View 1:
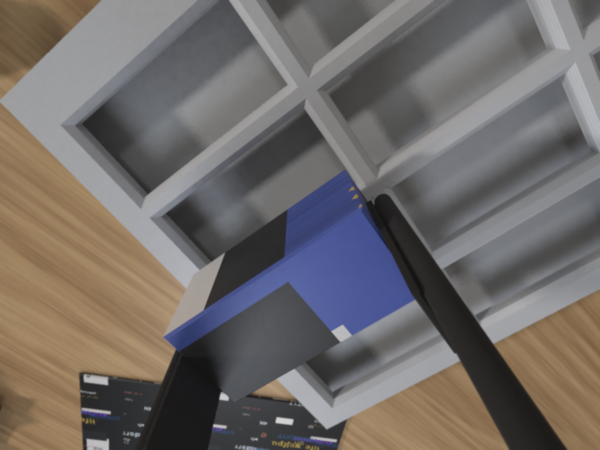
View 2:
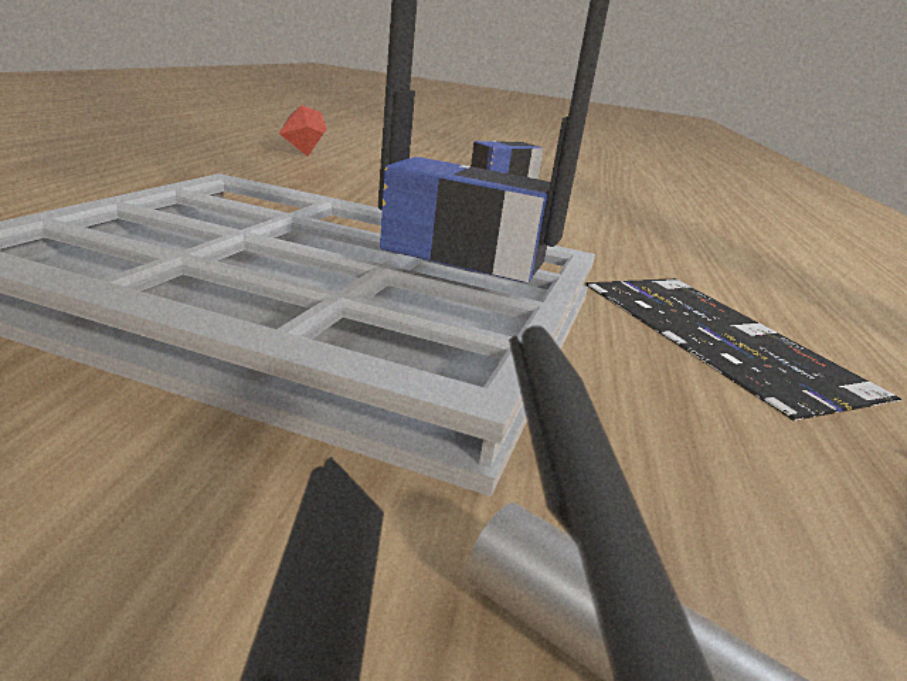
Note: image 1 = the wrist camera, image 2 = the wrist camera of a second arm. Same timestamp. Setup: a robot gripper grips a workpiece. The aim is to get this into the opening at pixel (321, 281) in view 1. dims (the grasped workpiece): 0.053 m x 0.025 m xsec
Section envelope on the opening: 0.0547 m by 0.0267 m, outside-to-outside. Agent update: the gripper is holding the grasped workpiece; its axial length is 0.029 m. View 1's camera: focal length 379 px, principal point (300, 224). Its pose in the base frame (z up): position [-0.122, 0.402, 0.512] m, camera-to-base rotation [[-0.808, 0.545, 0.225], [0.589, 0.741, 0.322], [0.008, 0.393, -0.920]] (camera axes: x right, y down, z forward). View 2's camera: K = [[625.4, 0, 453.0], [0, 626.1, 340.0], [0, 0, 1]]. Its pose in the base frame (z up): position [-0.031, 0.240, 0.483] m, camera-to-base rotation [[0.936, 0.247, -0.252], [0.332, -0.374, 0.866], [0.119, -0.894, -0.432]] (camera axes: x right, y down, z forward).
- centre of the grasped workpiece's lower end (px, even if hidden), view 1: (292, 256)
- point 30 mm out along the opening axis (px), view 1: (328, 343)
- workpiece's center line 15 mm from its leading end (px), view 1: (291, 284)
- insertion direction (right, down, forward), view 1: [-0.01, -0.39, 0.92]
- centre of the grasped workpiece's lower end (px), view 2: (463, 256)
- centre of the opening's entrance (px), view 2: (477, 271)
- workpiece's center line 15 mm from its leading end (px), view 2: (468, 215)
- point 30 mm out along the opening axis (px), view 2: (488, 193)
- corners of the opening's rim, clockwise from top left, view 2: (397, 265), (424, 247), (553, 277), (539, 299)
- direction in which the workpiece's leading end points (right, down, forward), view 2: [-0.12, 0.89, 0.43]
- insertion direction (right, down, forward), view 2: [-0.12, 0.89, 0.43]
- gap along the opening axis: 10.4 mm
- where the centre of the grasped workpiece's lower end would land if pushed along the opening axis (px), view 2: (459, 284)
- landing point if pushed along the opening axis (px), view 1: (292, 240)

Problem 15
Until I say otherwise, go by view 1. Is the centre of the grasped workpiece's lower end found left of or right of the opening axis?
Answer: left

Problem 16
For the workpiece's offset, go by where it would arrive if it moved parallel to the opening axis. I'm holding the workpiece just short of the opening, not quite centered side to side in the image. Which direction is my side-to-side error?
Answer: Leftward.

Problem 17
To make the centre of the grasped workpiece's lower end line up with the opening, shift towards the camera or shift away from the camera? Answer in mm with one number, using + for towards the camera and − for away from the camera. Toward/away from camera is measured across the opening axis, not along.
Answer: -15.4
